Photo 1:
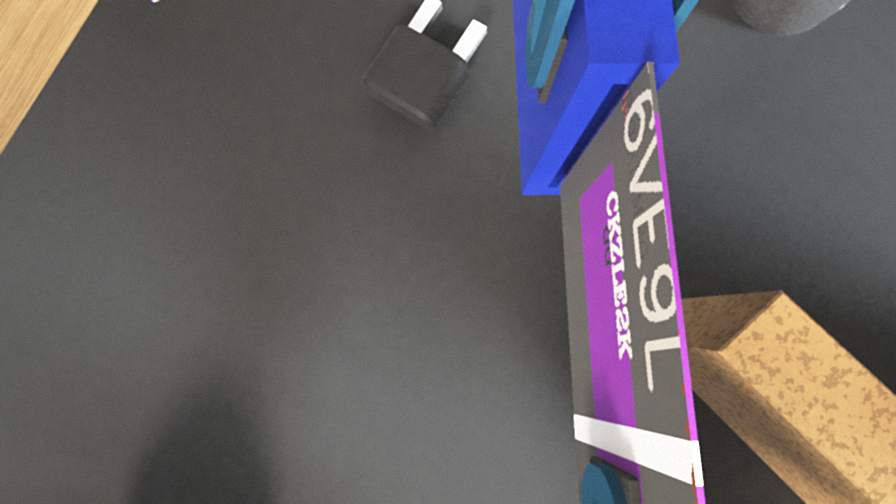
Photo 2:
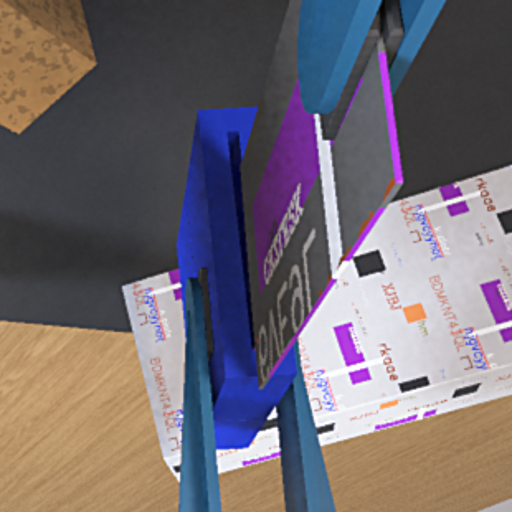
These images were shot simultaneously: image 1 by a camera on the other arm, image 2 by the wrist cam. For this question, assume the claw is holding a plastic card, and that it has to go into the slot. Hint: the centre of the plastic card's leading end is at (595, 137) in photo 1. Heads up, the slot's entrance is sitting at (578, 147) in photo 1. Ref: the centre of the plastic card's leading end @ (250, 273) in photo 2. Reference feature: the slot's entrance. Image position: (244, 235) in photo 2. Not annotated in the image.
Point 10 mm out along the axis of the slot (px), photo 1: (581, 187)
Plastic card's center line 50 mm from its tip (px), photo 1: (614, 375)
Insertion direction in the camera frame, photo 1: [-0.01, -0.98, 0.22]
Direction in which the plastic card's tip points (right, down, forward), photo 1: [0.00, -0.97, 0.25]
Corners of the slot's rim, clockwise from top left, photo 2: (226, 131), (238, 130), (264, 348), (251, 349)
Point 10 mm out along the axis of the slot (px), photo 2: (251, 213)
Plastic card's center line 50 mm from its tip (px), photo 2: (303, 149)
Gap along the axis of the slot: 3 mm
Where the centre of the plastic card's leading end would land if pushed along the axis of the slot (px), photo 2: (248, 279)
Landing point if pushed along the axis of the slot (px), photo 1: (594, 126)
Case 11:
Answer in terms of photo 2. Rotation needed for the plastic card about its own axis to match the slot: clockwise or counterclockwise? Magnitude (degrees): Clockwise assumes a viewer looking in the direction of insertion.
Counterclockwise, 1.5°
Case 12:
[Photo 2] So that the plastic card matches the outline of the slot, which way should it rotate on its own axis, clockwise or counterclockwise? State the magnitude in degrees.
Counterclockwise, 1.5°
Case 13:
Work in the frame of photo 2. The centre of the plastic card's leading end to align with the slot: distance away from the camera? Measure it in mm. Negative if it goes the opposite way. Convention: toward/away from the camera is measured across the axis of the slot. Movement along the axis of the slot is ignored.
10
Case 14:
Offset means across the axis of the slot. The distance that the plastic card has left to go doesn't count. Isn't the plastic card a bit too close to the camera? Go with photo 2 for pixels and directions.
Yes
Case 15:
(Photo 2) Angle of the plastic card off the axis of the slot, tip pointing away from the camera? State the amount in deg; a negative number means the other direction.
1.4
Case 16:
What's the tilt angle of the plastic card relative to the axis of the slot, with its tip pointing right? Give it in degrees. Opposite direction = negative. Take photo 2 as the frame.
-1.4
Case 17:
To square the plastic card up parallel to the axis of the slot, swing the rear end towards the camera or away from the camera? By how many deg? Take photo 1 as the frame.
Away, 2.0°
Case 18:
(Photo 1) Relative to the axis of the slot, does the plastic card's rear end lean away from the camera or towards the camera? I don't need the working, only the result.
Towards
